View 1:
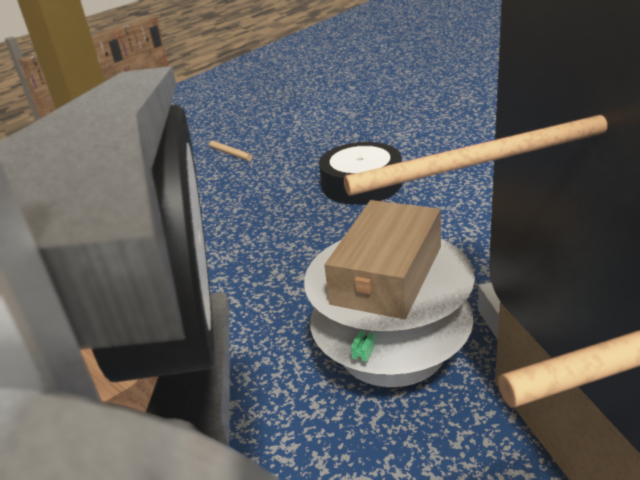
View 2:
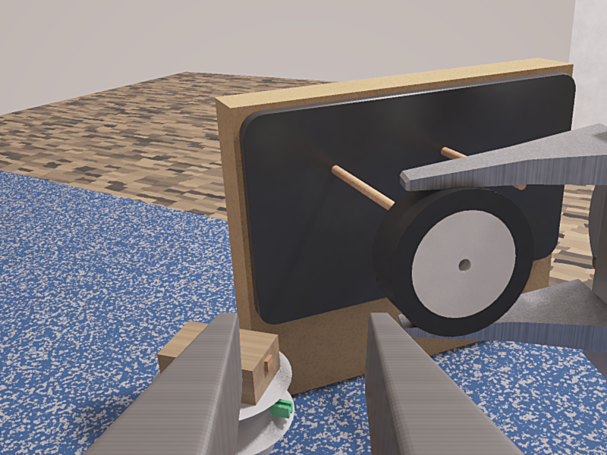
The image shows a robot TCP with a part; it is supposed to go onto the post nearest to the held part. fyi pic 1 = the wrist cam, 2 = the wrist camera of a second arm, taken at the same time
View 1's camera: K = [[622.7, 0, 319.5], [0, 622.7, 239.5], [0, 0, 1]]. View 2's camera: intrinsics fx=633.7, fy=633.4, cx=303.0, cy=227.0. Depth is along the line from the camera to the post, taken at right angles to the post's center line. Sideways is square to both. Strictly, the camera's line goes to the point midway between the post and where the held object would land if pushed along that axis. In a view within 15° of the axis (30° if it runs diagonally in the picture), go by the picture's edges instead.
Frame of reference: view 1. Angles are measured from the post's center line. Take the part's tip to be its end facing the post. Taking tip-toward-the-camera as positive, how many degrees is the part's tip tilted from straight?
3 degrees
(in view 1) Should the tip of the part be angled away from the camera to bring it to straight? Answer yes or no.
yes
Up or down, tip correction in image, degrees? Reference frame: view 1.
Up 7°
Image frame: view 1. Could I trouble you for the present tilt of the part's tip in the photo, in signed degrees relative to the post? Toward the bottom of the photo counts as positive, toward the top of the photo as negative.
+7°
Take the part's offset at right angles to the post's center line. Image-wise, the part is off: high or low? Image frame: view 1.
Low
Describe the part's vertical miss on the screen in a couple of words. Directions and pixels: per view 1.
Too far down
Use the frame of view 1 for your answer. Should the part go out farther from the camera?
No
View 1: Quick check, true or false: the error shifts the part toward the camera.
False
